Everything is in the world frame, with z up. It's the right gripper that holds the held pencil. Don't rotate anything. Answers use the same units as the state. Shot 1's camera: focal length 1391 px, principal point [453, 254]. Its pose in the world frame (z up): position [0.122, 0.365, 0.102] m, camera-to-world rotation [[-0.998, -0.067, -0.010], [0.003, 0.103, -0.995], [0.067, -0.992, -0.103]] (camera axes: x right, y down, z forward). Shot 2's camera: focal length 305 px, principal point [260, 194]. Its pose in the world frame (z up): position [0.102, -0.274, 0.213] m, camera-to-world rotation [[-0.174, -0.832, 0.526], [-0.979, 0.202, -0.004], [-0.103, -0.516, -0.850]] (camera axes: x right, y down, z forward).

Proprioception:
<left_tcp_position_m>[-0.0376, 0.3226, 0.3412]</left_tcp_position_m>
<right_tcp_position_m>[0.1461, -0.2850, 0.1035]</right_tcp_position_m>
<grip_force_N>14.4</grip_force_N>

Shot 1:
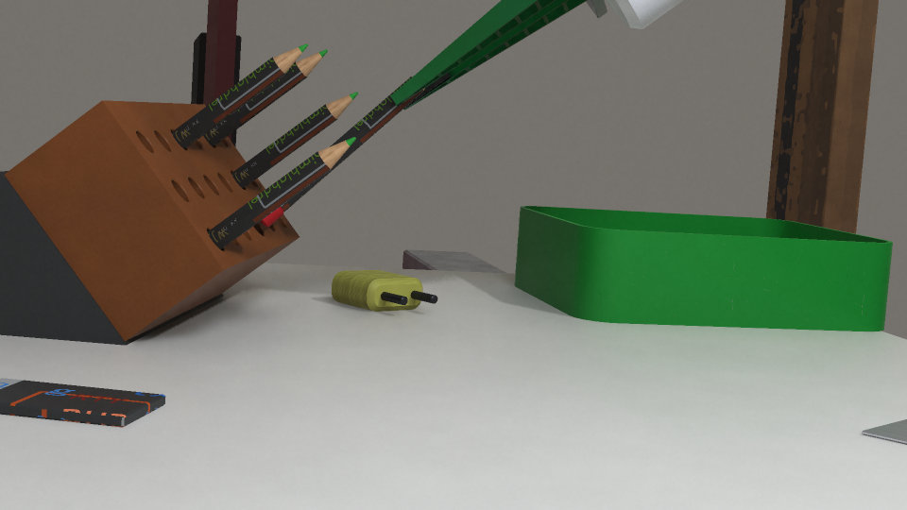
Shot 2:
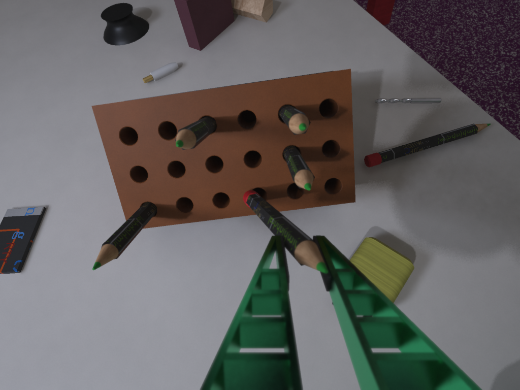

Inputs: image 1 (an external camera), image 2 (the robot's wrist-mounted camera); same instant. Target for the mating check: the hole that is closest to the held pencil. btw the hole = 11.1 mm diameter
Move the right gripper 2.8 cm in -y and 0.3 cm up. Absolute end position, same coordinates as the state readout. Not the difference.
[0.1461, -0.3130, 0.1065]

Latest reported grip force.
14.4 N
